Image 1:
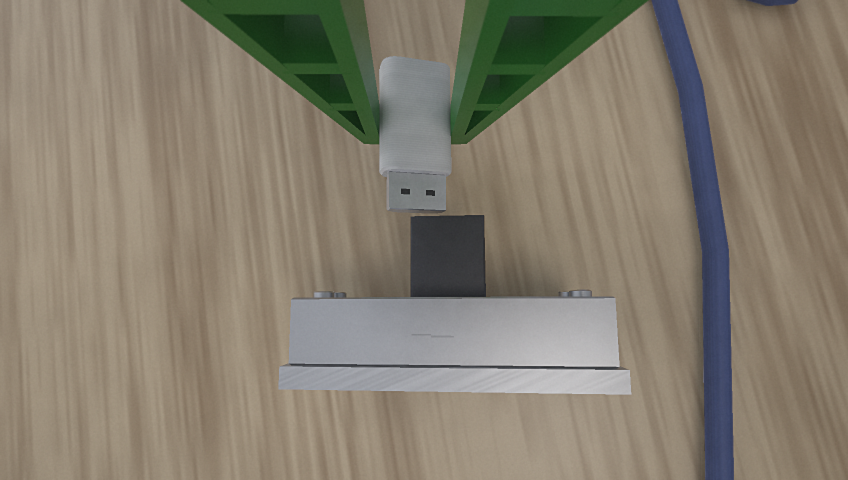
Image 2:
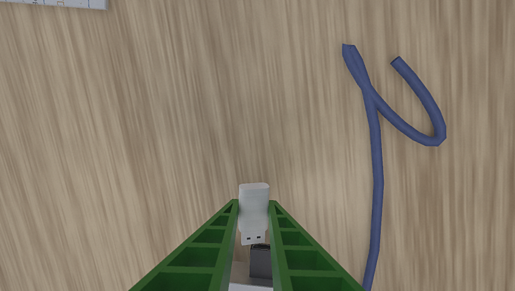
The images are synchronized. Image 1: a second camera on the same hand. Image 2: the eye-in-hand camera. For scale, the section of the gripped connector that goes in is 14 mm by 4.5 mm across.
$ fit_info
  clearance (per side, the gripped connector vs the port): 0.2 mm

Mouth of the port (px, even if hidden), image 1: [447, 218]
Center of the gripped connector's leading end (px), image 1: [415, 211]
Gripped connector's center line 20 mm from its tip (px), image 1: [415, 131]
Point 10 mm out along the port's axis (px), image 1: [447, 177]
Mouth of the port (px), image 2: [265, 247]
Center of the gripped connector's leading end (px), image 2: [252, 242]
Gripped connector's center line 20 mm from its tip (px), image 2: [253, 211]
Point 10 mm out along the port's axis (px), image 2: [265, 231]
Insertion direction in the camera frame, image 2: [-0.04, 0.98, 0.19]
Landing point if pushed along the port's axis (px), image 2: [252, 245]
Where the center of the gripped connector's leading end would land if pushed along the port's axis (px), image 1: [415, 219]
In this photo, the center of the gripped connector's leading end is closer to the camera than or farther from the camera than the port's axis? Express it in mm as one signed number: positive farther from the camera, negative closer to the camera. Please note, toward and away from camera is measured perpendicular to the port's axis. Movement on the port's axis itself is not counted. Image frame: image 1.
1.3
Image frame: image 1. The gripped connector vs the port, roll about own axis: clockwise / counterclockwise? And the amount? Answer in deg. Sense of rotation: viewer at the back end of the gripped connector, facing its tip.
22 deg counterclockwise
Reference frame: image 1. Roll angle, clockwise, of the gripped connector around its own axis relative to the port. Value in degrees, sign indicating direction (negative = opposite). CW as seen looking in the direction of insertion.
-22
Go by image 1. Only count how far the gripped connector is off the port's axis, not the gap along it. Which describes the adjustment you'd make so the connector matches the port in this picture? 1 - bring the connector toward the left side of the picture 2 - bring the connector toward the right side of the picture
2
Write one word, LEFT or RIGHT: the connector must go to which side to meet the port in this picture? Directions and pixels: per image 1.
RIGHT
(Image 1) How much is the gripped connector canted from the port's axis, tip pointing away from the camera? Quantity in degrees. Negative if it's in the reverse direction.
2
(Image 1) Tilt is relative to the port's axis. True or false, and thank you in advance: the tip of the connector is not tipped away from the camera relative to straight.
False
